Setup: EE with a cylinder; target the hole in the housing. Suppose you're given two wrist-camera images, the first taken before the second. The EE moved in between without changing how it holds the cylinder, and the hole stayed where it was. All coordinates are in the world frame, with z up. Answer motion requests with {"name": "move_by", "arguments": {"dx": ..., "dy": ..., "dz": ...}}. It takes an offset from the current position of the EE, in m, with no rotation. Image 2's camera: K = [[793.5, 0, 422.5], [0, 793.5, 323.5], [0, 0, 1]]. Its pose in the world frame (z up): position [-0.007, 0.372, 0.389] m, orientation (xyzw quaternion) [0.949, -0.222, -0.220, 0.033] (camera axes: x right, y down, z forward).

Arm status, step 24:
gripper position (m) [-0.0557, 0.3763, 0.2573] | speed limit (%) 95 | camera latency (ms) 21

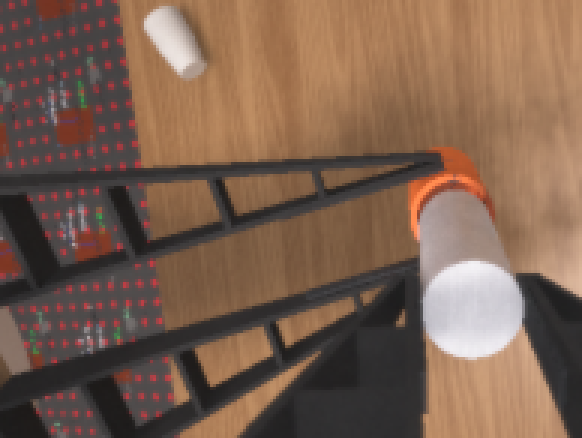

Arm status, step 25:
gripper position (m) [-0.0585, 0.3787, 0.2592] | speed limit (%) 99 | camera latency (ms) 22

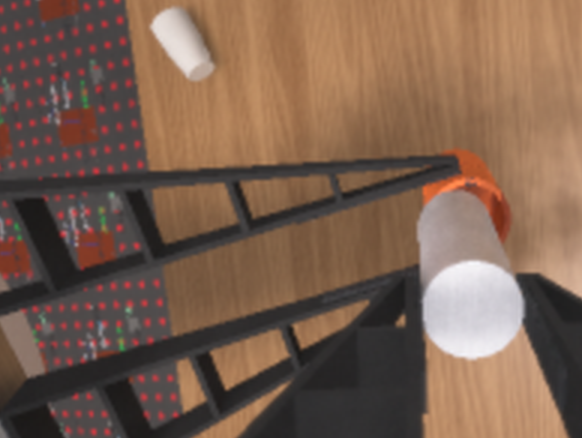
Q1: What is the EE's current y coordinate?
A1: 0.3787

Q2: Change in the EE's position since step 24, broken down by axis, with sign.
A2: [-0.0028, 0.0024, 0.0019]

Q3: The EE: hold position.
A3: {"name": "move_by", "arguments": {"dx": 0.0000, "dy": 0.0000, "dz": 0.0000}}
